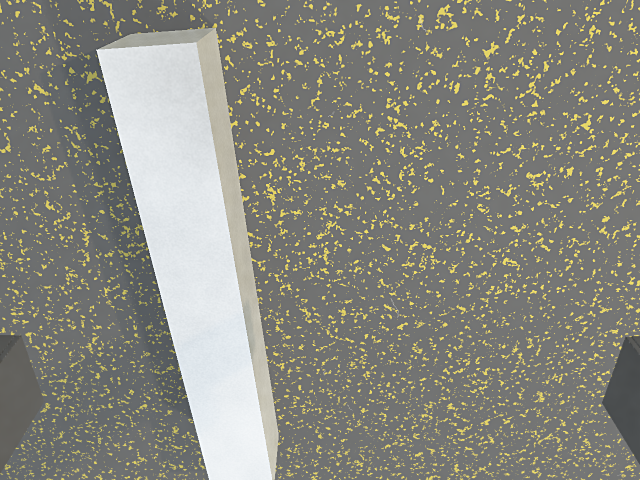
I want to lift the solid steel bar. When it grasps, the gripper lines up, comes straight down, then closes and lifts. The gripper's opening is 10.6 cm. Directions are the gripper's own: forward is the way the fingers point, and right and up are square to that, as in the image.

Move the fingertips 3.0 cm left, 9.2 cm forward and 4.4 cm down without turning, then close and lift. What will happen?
It's held firmly, and lifts cleanly.

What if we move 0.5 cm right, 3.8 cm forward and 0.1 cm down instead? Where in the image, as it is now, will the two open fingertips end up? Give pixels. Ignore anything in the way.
(129, 265) and (557, 266)

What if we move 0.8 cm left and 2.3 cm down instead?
(25, 453) and (543, 455)

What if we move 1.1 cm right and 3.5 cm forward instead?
(147, 266) and (586, 267)

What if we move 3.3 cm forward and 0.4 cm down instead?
(103, 285) and (542, 285)
